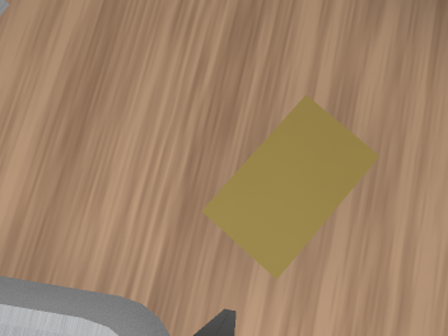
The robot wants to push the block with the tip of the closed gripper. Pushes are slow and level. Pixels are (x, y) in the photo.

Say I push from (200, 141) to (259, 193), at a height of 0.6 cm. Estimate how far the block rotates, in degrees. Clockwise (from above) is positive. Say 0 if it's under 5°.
-19
